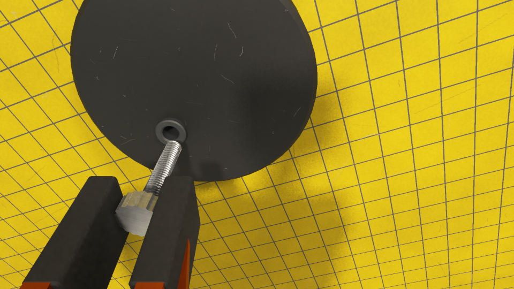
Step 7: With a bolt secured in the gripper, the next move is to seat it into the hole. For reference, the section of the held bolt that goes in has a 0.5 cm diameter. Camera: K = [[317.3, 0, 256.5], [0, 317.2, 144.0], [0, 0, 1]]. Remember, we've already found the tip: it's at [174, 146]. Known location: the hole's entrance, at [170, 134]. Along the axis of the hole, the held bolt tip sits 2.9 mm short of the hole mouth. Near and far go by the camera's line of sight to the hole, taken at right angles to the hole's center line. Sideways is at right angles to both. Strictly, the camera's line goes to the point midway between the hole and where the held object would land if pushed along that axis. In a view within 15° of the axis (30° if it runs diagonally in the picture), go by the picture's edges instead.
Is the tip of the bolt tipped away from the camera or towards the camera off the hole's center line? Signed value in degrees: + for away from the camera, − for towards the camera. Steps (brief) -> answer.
If it were straight, the bolt would be seen about 37° from end-on
It's seen about 43° from end-on
Its tail end leans 43 - 37 = 6° away from the camera, so its tip points towards the camera
=> -6
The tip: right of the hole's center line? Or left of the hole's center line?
right
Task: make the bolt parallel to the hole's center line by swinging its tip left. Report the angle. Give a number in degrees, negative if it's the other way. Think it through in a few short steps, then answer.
Tip at [174, 146]
20 mm back along its center line: [152, 193]
If it were straight, that would be at [157, 189]
The difference has a component of 3.0 px left
At about 3.91 px/mm, that's 3.0 / 3.91 = 0.8 mm
Its tail end leans asin(0.8 / 20) = 2° that way, so its tip points right
=> 2
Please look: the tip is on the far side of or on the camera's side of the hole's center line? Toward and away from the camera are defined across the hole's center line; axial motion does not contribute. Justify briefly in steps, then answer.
Tip at [174, 146], hole at [170, 134]
Gap along the axis ≈ 2.9 mm
Pushed straight in, it lands at [176, 141]
Its miss has a component of 4.7 px away from the camera
Scale that way ≈ 2.56 px/mm
Offset = 4.7 / 2.56 = 1.8 mm
=> far side
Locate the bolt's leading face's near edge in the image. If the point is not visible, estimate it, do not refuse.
[176, 141]
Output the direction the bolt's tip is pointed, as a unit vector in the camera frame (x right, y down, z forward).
[0.09, -0.62, 0.78]
